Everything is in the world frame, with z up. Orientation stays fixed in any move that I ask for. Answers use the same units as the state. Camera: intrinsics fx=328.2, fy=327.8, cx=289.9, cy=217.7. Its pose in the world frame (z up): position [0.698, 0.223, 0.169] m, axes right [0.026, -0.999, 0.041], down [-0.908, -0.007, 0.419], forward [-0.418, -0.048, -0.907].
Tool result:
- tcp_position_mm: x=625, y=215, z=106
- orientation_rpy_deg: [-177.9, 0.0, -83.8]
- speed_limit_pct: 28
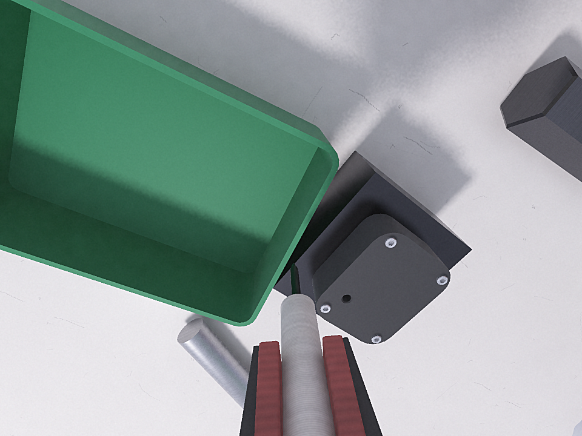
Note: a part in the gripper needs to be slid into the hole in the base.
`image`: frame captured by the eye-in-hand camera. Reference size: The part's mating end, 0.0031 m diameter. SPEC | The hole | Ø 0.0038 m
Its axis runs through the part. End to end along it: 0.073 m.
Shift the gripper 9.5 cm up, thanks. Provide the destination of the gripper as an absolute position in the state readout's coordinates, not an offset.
x=625, y=215, z=201
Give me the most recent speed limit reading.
28%
